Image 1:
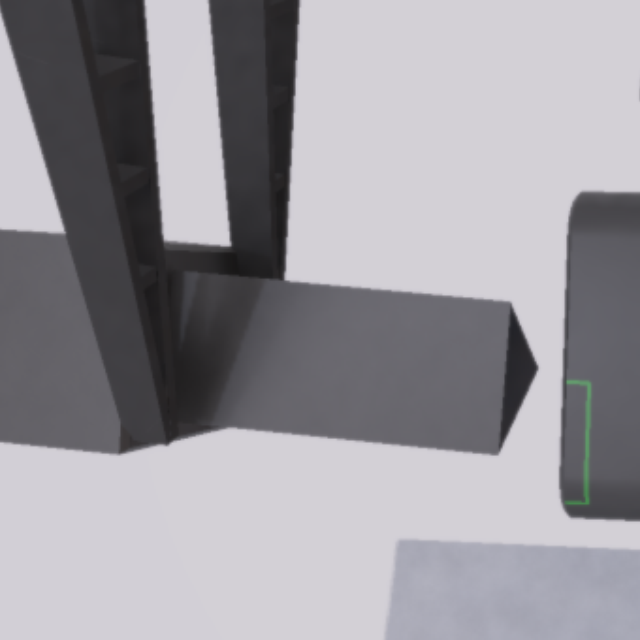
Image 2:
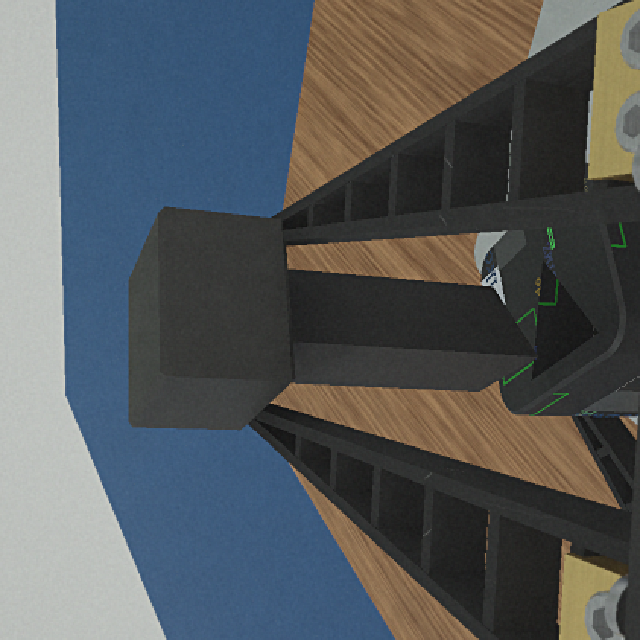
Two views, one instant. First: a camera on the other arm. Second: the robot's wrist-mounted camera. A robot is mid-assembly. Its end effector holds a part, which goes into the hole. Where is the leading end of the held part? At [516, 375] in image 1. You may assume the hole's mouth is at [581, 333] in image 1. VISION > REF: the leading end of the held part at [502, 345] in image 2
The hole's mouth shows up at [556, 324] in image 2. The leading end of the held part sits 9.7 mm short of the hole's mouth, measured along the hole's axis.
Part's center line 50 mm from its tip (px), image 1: [218, 345]
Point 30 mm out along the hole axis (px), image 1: [400, 327]
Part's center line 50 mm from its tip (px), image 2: [286, 331]
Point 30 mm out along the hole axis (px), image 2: [428, 318]
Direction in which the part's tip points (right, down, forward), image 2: [0.93, 0.06, 0.35]
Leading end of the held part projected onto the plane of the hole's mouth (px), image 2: [541, 346]
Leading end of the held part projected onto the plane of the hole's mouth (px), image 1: [576, 377]
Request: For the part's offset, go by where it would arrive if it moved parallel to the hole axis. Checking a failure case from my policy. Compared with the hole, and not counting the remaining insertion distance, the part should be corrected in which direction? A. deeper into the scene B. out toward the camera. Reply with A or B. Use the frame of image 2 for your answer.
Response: B
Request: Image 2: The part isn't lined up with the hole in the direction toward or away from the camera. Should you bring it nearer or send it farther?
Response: Nearer
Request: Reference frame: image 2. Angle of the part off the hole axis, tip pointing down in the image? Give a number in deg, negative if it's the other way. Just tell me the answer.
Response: 1
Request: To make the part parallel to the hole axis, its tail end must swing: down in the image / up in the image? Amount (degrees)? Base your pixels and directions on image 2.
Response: Down, 1 deg
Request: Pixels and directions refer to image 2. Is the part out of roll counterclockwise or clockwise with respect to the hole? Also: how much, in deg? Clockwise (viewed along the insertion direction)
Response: Clockwise, 2 deg
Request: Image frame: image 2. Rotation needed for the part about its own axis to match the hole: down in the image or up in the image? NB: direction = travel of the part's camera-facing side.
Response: Up
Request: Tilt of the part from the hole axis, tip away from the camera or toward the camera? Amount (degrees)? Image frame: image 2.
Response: Away, 3 deg
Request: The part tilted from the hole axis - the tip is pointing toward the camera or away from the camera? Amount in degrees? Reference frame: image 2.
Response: Away, 3 deg
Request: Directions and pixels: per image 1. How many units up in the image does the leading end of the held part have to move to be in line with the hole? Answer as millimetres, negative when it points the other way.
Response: 7.1
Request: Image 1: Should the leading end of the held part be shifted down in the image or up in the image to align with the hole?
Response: Up
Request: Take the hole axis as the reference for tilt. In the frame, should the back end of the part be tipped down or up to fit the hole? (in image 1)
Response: down
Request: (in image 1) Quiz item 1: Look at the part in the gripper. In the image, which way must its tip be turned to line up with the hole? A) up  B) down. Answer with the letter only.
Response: A
